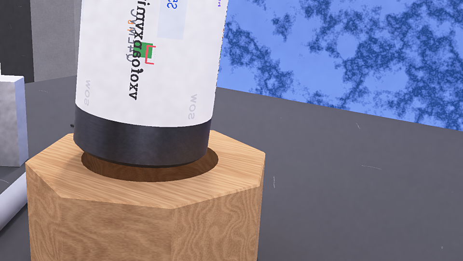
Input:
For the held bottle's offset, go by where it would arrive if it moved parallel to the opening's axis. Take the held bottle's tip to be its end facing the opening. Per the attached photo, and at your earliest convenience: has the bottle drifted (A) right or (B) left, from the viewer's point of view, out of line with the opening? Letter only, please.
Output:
B
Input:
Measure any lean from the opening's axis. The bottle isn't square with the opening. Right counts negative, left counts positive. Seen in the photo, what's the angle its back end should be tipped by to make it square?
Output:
5°
